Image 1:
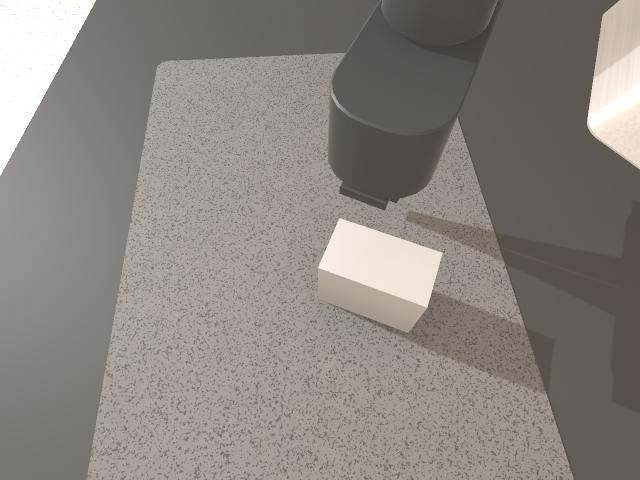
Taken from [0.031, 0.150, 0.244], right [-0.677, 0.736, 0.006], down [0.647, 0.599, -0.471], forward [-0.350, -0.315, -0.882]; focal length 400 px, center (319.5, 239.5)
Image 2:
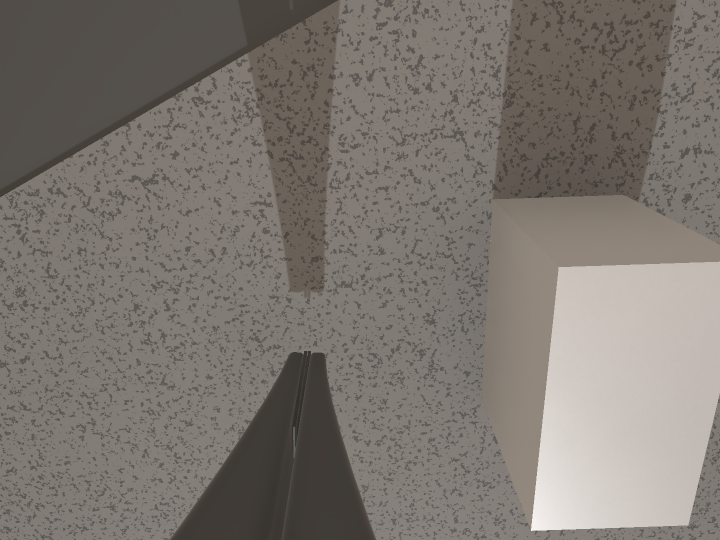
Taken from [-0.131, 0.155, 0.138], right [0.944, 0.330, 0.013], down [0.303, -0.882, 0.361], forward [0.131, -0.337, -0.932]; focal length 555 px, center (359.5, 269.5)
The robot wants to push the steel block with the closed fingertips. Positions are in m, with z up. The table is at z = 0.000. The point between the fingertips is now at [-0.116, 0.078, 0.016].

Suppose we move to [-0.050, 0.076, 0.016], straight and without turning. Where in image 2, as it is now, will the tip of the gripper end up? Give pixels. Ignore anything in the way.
[538, 454]

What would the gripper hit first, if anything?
The steel block

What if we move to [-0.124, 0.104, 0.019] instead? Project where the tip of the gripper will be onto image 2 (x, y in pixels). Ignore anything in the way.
[309, 287]

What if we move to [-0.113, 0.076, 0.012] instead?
[320, 383]

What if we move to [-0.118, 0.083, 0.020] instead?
[305, 372]

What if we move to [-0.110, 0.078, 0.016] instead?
[330, 386]

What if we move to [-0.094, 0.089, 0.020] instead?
[406, 379]
